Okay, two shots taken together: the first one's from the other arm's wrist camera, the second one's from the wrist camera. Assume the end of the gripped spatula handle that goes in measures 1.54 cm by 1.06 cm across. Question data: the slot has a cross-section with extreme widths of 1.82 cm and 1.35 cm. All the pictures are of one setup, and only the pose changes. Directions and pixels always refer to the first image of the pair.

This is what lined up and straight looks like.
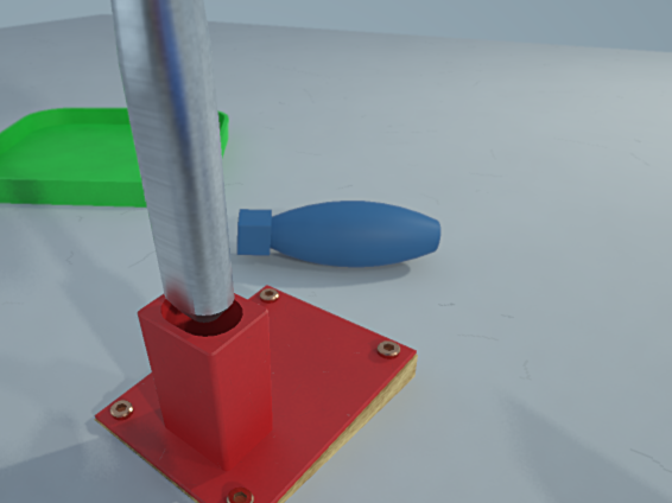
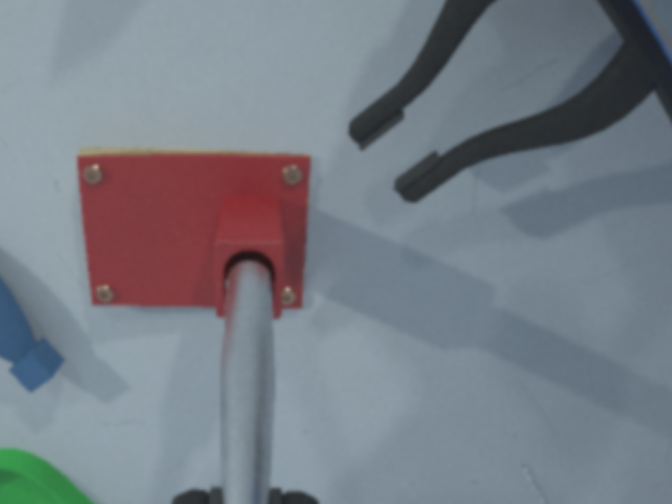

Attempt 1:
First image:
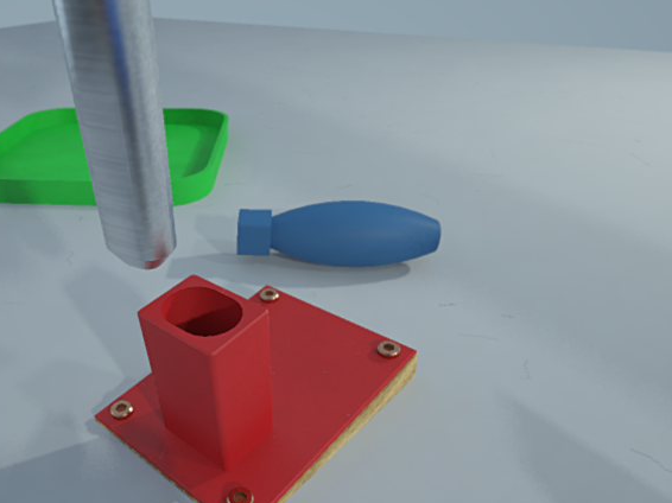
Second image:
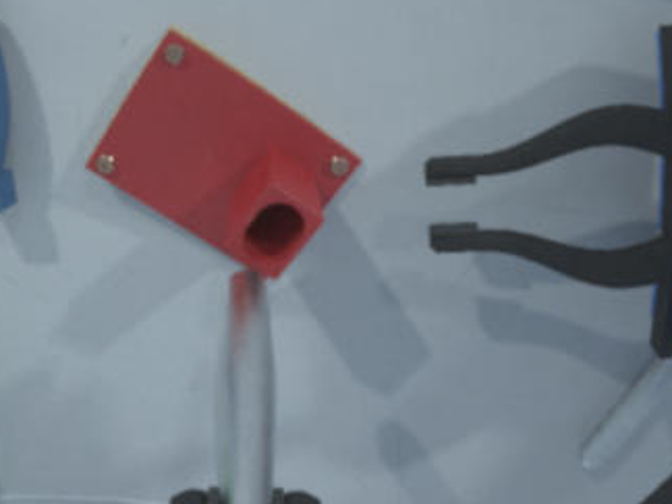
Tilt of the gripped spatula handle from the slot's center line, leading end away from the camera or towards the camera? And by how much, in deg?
3 deg away

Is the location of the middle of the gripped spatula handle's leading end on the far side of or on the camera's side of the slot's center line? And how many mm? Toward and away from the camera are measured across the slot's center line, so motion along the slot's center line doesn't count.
11.4 mm to the far side

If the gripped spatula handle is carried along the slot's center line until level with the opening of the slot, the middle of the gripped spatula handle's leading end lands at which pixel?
x=149, y=287

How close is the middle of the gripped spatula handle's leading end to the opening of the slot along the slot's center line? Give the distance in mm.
7.3 mm

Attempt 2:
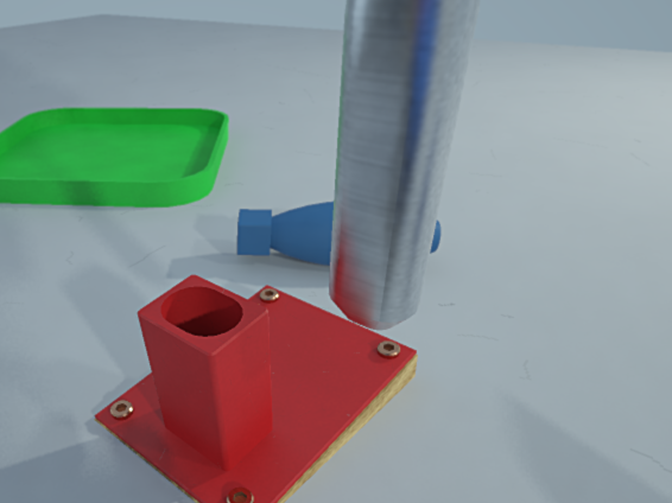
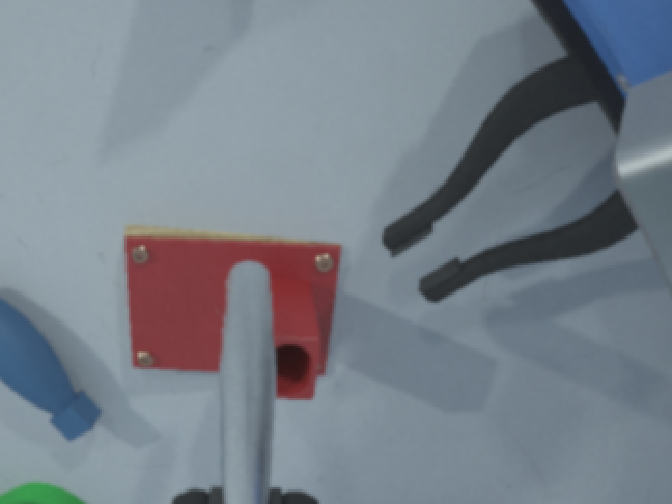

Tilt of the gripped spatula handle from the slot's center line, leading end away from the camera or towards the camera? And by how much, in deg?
0 deg

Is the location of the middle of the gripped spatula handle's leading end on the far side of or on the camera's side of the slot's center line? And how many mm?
9.3 mm to the camera's side

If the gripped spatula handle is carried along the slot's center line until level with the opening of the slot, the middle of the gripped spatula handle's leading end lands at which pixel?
x=367, y=336

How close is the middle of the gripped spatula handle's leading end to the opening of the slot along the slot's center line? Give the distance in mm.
5.0 mm

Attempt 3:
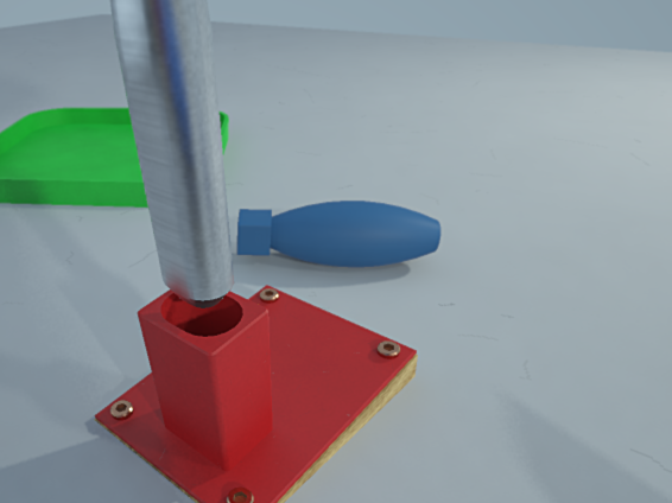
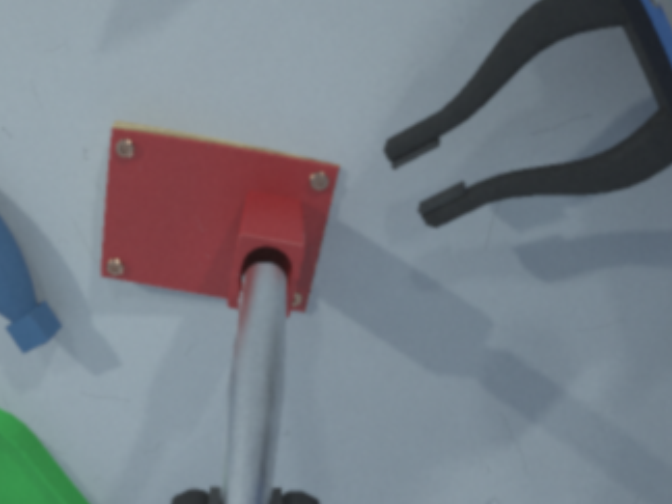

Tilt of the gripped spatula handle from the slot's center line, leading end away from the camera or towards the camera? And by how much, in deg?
0 deg

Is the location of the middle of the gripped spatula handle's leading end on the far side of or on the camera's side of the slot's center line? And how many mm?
0.2 mm to the far side

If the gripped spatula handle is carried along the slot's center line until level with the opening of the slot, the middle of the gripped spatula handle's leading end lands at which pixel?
x=202, y=309

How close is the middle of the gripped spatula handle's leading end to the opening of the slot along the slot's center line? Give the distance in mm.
3.5 mm
